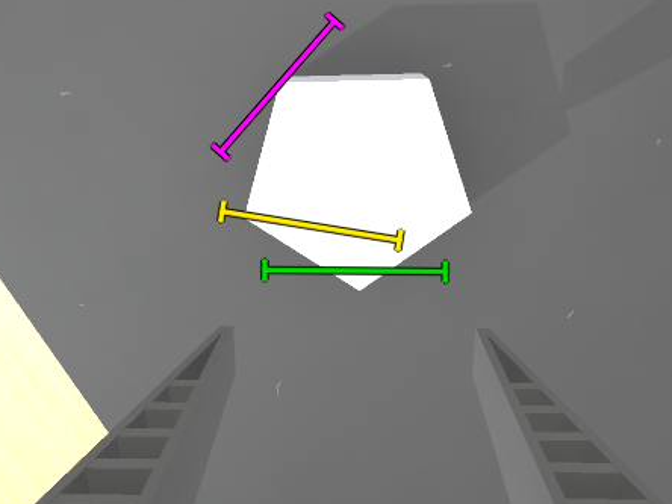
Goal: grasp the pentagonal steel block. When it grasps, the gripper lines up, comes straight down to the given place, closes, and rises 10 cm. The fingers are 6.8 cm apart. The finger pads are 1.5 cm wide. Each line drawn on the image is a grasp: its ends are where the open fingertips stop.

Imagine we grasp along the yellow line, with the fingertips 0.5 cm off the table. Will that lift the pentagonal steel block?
No.
